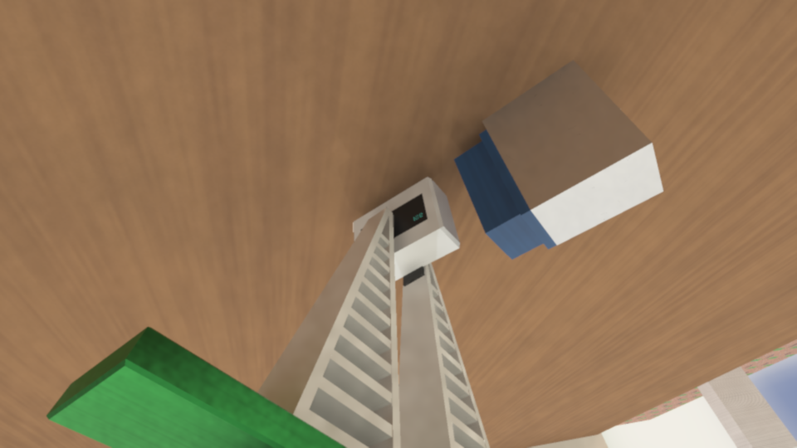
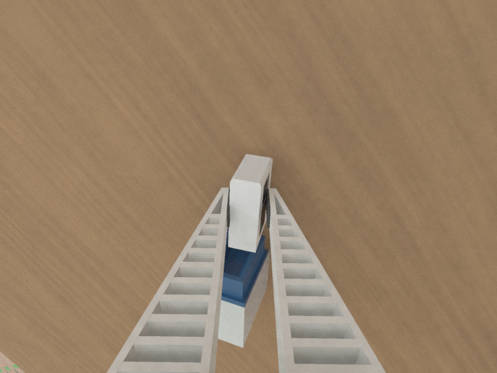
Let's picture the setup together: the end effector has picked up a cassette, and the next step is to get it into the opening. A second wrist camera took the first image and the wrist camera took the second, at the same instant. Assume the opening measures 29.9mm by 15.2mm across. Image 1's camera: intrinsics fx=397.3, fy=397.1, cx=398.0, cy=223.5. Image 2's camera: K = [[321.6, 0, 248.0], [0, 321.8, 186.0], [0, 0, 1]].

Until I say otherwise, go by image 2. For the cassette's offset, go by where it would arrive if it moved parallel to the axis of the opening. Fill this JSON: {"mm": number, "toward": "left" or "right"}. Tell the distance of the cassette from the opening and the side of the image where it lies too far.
{"mm": 7, "toward": "right"}
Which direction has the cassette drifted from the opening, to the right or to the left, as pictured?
It has drifted to the right.
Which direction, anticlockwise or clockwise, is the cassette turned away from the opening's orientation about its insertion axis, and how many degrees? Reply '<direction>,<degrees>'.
anticlockwise,6
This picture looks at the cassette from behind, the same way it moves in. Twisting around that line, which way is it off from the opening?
Counterclockwise.
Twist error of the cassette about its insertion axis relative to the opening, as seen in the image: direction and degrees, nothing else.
counterclockwise 6°
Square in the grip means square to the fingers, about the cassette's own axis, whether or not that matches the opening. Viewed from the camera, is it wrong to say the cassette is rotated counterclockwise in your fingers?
Yes
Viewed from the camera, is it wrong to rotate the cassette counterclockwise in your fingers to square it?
No
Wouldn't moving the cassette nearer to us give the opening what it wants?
Yes
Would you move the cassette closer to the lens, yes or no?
Yes
